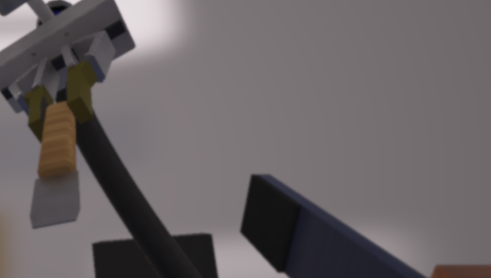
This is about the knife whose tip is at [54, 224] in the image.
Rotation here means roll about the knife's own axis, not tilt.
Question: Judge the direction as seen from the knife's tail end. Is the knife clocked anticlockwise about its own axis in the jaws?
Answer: yes
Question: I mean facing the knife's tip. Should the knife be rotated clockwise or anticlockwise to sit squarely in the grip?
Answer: anticlockwise
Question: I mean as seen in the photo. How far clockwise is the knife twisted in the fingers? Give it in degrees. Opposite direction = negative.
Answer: 16
